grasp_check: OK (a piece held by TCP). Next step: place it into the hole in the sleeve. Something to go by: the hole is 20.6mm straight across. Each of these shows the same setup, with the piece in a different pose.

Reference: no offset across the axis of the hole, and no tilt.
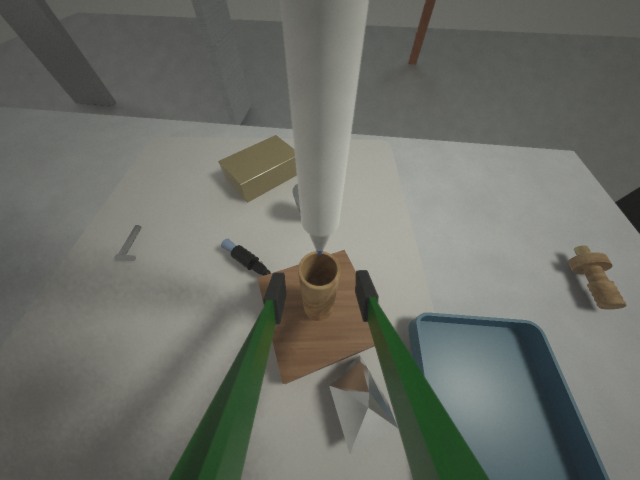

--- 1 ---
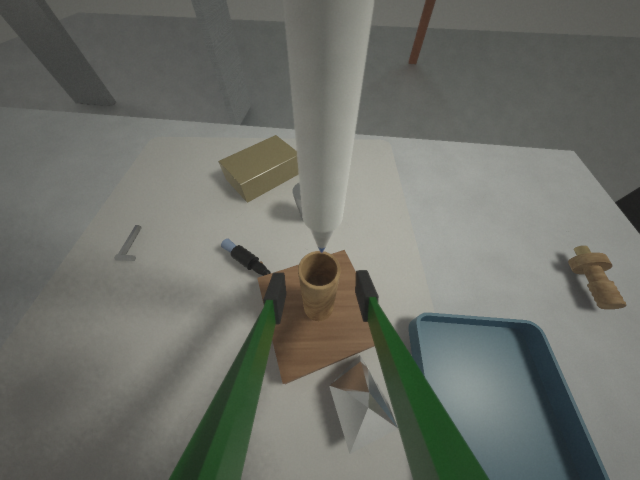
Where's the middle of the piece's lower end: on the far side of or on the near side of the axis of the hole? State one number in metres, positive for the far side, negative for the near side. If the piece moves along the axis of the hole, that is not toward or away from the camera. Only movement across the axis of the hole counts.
-0.0014

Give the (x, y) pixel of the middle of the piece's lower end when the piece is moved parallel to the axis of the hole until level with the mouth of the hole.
(320, 271)

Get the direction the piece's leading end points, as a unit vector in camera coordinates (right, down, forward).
[0.00, 0.54, 0.84]

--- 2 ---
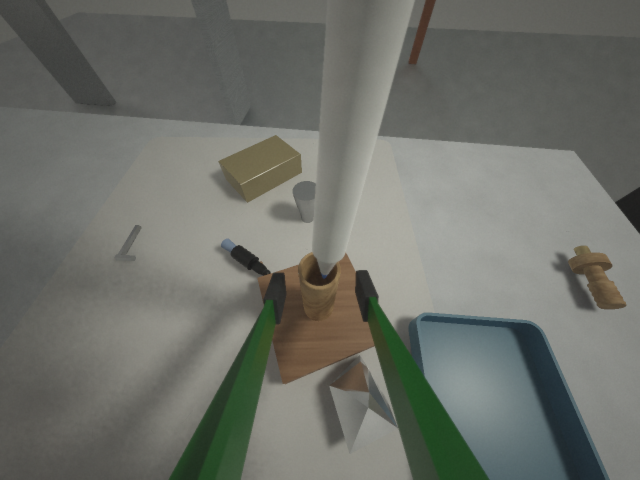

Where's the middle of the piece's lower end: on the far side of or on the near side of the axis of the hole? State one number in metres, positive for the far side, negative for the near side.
-0.0061

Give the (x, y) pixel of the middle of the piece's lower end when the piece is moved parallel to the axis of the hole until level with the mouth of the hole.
(323, 279)

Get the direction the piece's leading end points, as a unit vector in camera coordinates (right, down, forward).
[-0.06, 0.61, 0.79]
